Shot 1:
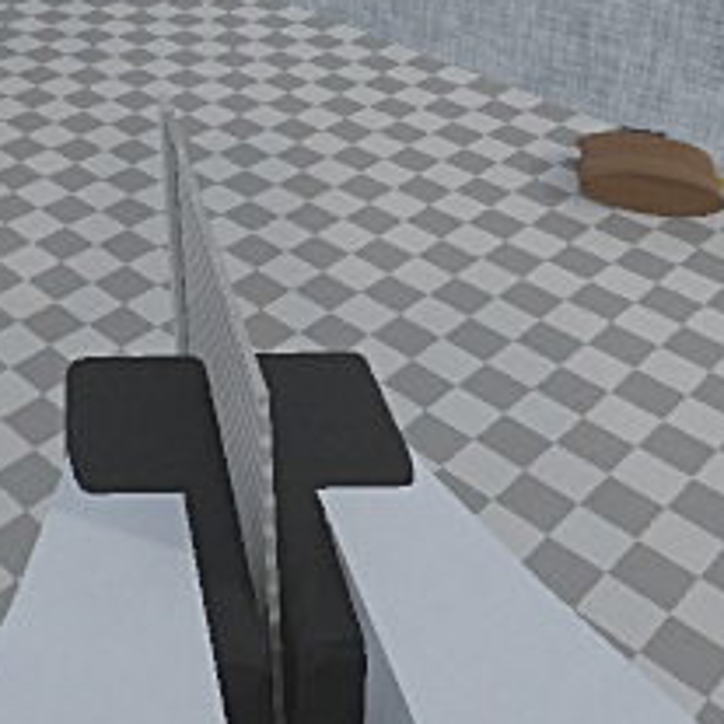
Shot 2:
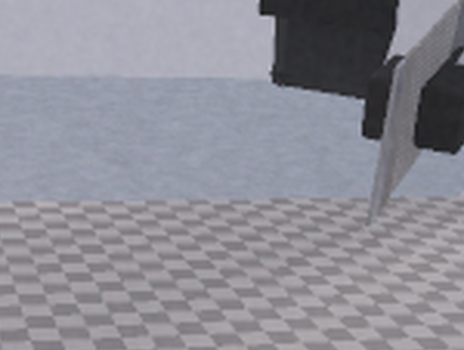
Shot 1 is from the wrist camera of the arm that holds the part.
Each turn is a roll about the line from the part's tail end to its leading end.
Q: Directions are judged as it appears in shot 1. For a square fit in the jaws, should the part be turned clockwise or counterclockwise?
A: Clockwise
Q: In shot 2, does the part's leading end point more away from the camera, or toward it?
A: Toward
